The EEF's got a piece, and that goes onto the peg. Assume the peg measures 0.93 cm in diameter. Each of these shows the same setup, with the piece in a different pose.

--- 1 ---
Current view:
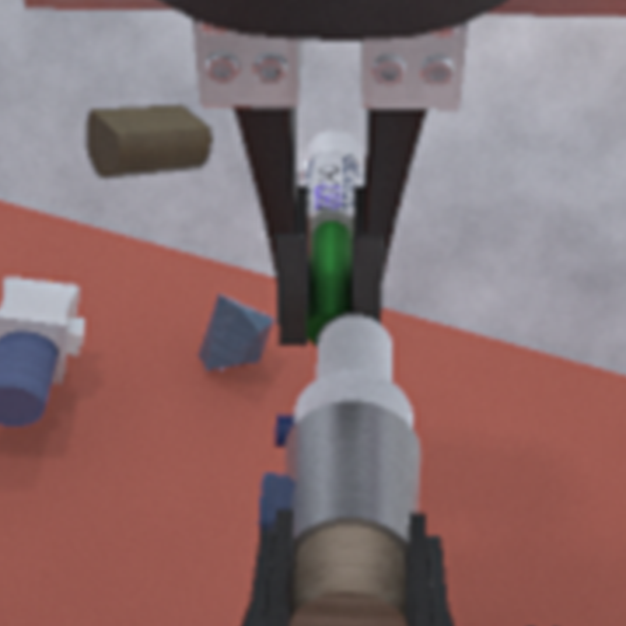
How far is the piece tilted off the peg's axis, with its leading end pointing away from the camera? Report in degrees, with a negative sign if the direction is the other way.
3
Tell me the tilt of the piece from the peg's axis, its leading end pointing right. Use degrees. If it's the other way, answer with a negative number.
1
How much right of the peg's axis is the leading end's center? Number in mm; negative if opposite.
5.3
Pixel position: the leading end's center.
[355, 345]
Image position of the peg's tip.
[328, 331]

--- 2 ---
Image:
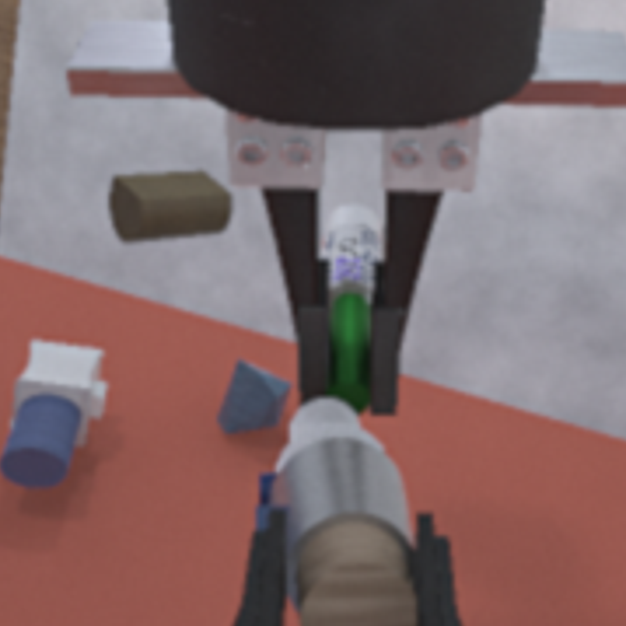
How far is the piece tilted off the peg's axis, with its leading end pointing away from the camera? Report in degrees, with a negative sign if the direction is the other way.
18
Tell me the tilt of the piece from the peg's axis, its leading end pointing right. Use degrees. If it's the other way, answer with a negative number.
-6
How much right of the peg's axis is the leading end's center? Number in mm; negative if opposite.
-4.4
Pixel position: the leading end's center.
[325, 432]
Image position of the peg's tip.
[347, 400]

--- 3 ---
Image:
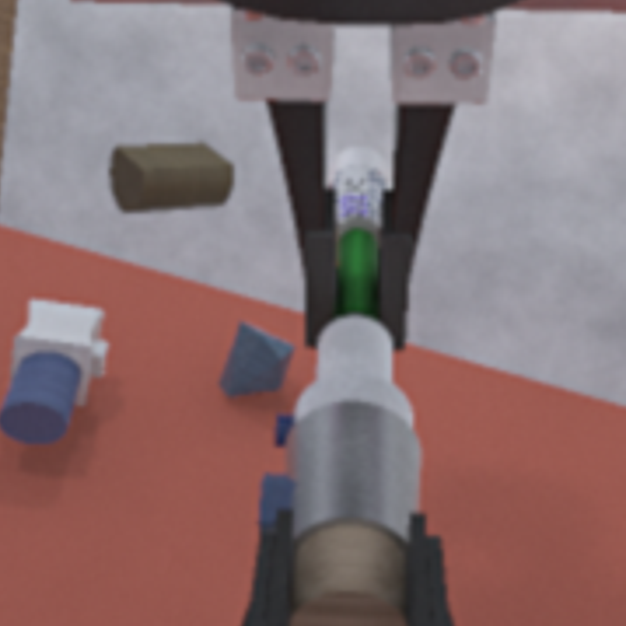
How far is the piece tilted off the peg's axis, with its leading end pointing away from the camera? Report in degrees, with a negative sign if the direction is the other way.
0
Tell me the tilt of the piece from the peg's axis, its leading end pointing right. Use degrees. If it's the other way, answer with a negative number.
0
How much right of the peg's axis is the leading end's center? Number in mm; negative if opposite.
0.0
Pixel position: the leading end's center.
[355, 346]
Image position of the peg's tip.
[355, 330]

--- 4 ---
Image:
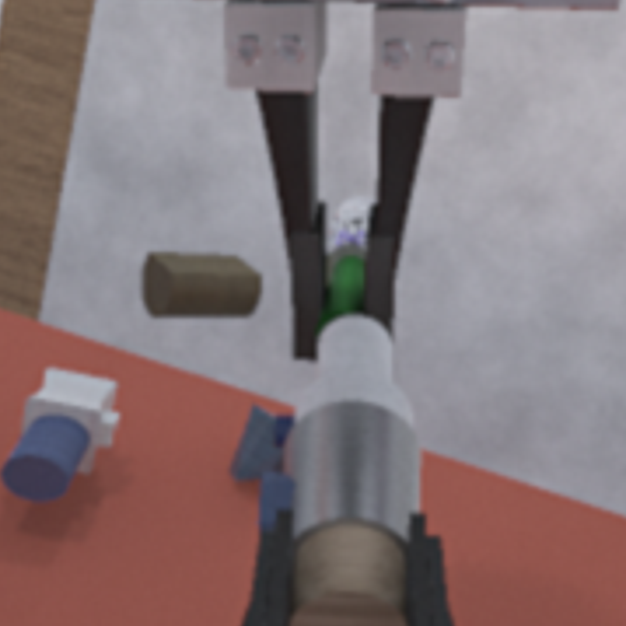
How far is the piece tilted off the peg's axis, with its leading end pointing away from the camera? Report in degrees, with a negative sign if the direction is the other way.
-10
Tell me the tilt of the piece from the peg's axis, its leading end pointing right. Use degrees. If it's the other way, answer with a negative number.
-5
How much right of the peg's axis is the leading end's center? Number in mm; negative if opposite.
3.7
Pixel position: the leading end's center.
[355, 345]
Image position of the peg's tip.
[338, 333]

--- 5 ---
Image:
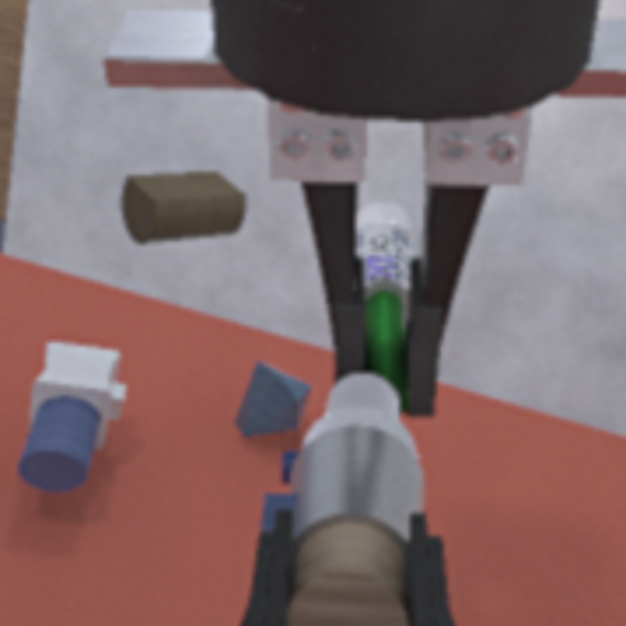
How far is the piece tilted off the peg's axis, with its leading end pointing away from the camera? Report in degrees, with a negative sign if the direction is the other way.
13
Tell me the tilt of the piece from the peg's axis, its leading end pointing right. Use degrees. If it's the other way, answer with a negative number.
1
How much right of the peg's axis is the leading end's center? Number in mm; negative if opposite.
-4.6
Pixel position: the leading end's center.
[363, 406]
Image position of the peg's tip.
[386, 401]

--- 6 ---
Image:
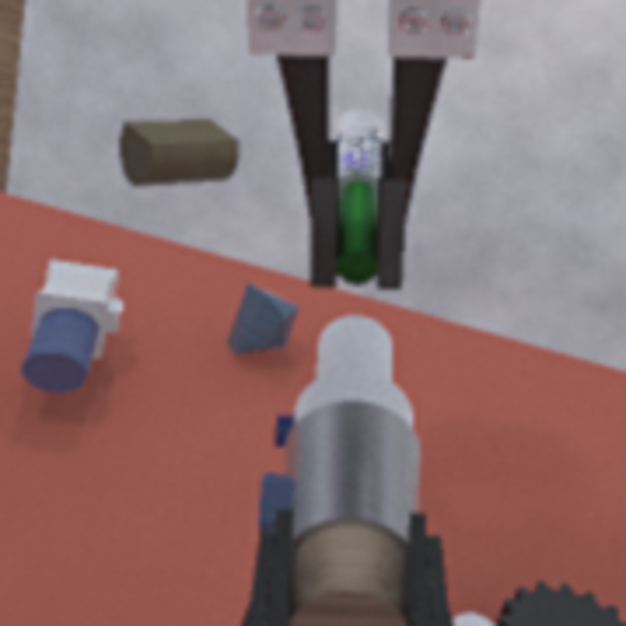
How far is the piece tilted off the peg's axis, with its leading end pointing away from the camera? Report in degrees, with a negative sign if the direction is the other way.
0
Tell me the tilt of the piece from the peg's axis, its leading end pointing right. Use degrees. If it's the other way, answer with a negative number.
0
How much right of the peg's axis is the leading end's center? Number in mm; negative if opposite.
0.0
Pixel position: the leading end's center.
[355, 345]
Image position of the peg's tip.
[356, 268]

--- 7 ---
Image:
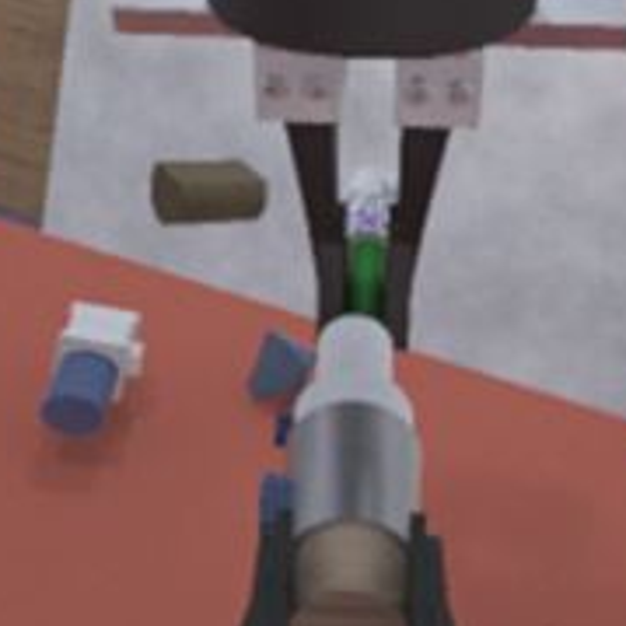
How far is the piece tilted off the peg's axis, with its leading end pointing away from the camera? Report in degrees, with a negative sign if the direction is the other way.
-1
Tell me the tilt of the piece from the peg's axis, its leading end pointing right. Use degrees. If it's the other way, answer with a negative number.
-3
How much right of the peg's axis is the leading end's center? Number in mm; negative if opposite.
-1.1
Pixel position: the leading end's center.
[355, 345]
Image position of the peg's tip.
[361, 329]

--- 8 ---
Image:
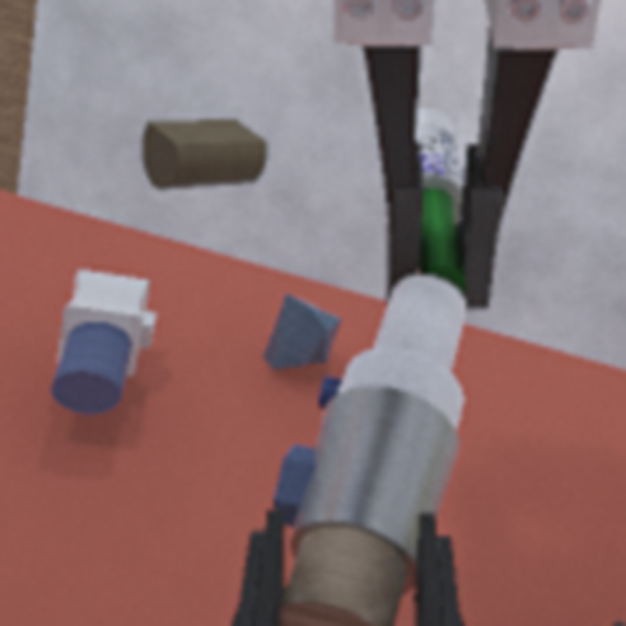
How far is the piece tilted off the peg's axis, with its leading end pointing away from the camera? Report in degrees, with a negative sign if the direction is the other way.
-10
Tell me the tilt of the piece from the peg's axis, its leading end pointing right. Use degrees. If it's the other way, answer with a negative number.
15
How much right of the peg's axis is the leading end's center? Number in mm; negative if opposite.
-3.2
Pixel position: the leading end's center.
[428, 303]
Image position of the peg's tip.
[443, 286]
